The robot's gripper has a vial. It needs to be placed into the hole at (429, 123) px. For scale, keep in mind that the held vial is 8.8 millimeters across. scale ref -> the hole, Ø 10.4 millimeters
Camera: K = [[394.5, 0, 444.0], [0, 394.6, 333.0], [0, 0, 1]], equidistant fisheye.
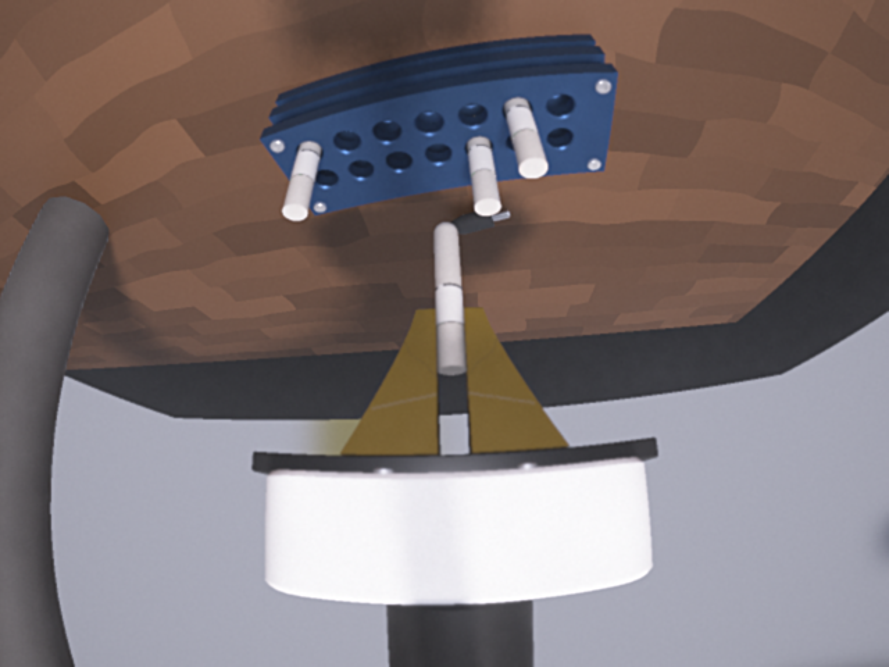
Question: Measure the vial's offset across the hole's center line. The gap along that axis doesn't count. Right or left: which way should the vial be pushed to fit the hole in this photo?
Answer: It should be pushed to the left.

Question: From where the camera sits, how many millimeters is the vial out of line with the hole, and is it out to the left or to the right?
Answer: 4 mm, to the right

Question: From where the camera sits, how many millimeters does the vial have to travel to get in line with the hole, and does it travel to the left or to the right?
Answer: 4 mm, to the left

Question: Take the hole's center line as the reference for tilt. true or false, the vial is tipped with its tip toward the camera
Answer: false

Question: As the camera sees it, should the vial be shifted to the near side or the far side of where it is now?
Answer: the near side

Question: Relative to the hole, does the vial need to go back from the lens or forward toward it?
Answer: Forward toward the lens, 27 mm.
